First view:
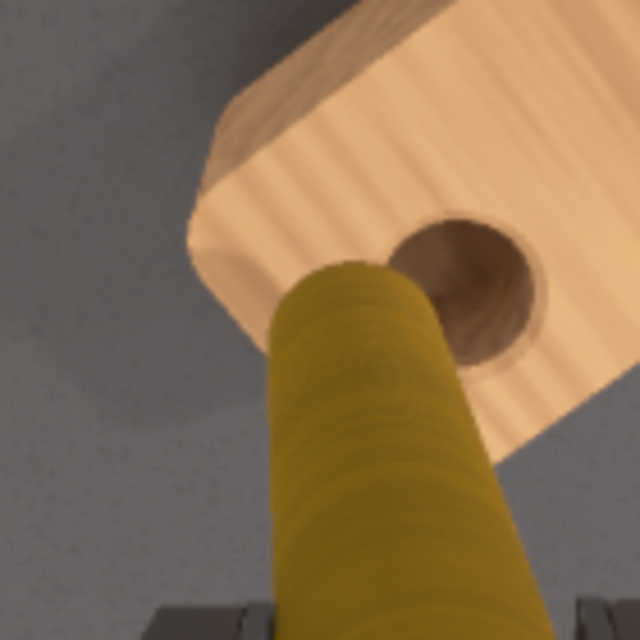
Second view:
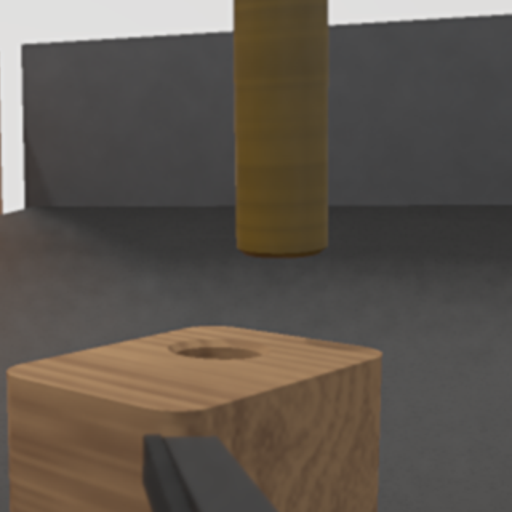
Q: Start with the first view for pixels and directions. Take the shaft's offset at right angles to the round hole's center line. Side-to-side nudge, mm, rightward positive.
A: 13.4 mm
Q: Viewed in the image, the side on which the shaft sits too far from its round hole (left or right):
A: Left
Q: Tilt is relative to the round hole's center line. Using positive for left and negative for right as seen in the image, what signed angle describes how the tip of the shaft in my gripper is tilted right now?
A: 3°
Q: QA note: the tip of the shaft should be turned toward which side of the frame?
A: Right
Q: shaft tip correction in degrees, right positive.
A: 3
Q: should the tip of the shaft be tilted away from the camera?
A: no
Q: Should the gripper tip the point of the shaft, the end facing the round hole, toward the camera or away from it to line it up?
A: Toward the camera
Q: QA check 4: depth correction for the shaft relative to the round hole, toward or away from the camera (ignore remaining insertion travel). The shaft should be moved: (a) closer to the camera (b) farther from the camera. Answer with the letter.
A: b
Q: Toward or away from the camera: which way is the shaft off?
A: Toward the camera
